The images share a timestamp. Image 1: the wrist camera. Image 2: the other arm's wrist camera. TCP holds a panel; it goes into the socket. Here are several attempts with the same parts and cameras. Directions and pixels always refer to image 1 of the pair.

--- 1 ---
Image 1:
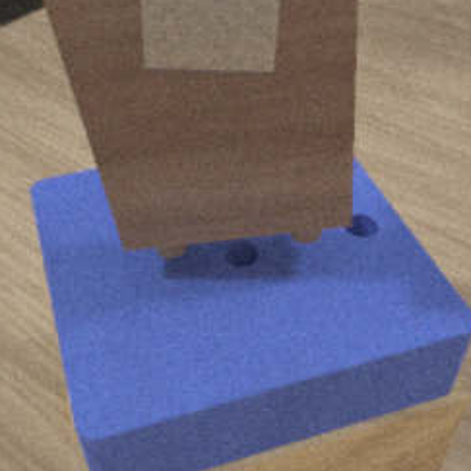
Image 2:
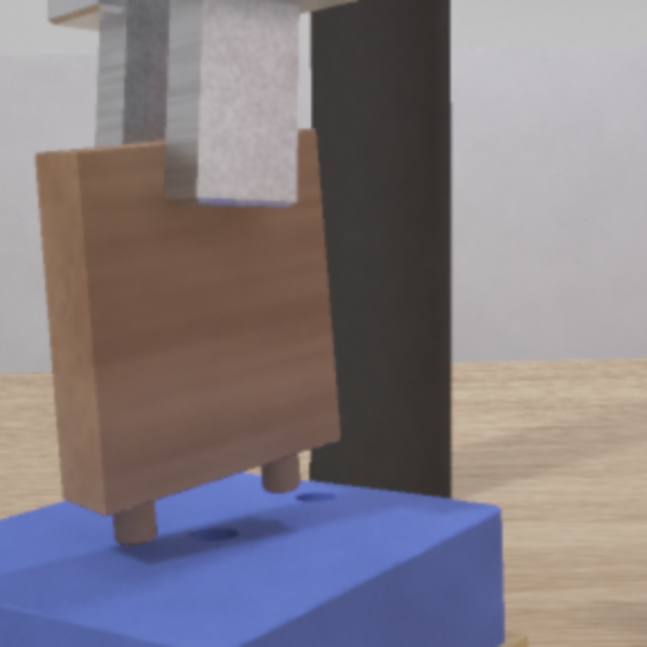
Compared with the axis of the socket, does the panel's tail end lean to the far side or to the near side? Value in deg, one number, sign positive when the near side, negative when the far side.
2

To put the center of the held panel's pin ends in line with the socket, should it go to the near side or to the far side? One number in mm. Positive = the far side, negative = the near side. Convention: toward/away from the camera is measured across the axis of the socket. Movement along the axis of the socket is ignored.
5.8

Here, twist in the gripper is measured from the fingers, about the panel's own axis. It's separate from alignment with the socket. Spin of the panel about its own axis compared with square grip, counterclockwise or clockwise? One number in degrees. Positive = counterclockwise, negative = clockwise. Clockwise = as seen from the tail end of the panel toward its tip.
2

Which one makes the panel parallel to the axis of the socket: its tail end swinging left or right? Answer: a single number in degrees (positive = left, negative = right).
-6

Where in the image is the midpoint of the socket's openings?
[302, 238]

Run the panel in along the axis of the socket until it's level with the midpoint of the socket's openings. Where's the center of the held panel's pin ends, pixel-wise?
[239, 253]

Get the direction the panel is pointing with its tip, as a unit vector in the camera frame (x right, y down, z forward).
[0.11, 0.68, 0.72]

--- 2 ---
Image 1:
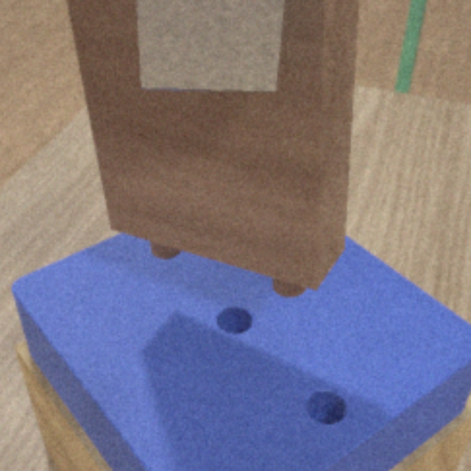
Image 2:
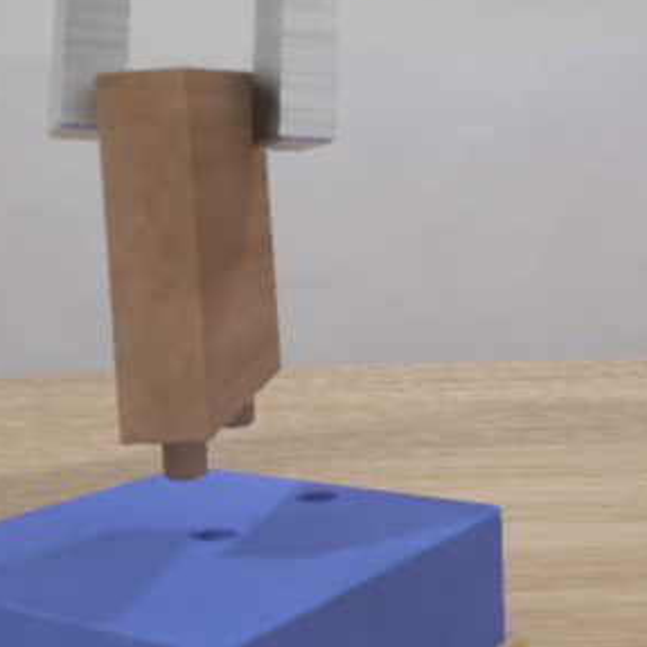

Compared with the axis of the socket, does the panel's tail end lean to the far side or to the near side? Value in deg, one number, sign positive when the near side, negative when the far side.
-4

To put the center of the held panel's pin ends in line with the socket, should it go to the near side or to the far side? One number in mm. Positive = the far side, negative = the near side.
-12.1

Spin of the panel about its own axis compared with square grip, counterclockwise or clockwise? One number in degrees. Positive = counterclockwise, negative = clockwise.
-29

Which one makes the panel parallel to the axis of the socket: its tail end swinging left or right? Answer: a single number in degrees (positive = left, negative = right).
-4

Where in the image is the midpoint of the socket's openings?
[277, 360]

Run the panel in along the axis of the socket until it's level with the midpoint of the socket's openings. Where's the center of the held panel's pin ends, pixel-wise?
[225, 317]

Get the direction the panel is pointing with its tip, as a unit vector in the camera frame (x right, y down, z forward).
[0.05, 0.80, 0.60]

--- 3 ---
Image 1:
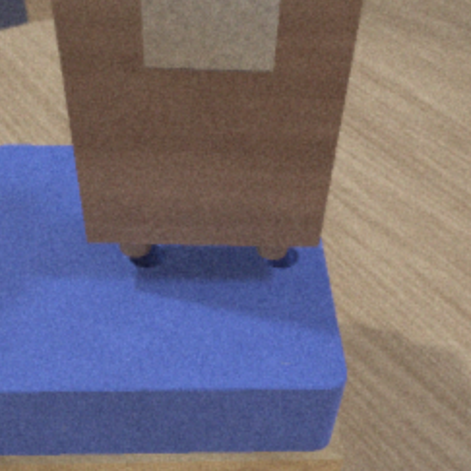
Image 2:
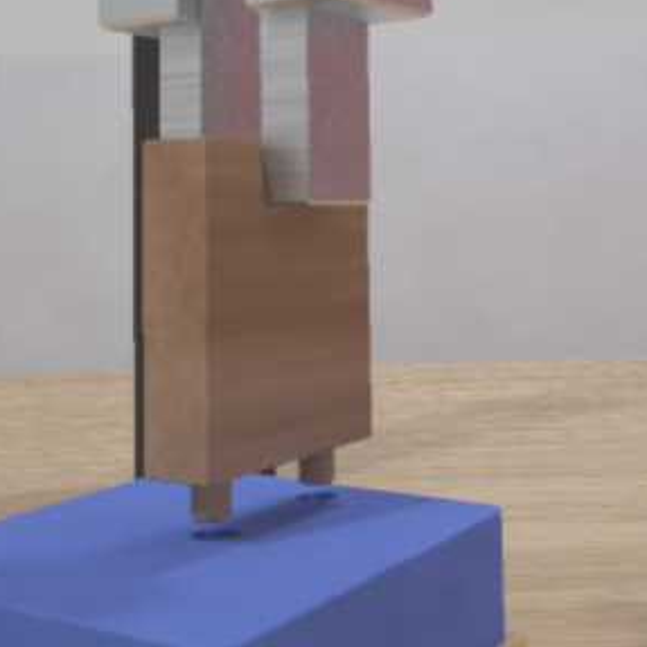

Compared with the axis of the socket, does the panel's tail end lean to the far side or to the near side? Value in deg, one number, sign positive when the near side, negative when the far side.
0

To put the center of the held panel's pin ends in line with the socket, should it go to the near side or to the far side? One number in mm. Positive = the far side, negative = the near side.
1.7

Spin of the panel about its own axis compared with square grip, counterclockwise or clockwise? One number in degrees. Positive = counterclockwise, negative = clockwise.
0

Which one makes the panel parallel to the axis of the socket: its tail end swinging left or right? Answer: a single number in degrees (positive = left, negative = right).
0

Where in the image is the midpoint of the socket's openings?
[214, 254]

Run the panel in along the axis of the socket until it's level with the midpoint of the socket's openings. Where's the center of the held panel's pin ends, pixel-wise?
[203, 259]

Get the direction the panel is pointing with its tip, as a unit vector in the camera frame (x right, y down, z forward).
[-0.04, 0.71, 0.70]

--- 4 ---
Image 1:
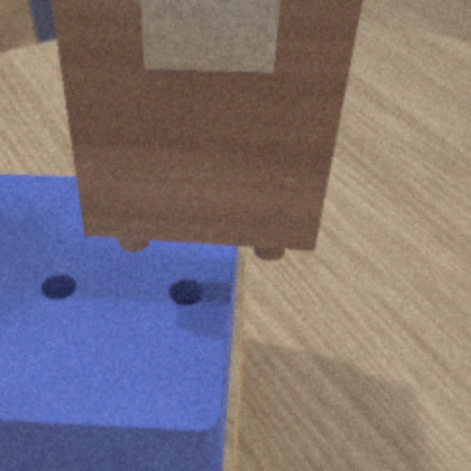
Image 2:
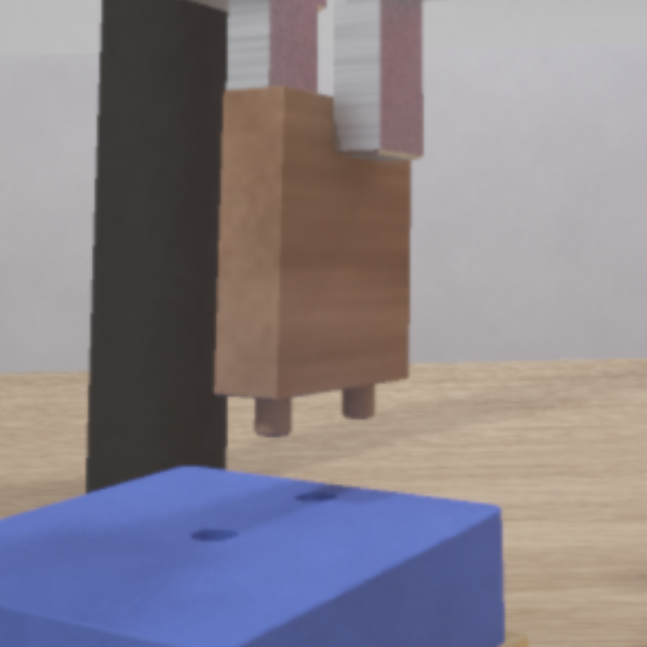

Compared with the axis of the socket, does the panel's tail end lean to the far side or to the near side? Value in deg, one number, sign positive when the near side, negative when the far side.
1

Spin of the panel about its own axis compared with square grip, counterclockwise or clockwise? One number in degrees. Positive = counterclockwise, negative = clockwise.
-3

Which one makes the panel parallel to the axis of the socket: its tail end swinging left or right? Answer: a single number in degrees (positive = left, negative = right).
3

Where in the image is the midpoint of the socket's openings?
[122, 289]

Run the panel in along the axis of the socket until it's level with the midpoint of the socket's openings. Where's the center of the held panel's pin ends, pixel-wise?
[203, 286]

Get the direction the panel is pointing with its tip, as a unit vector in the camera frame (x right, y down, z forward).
[-0.05, 0.71, 0.71]
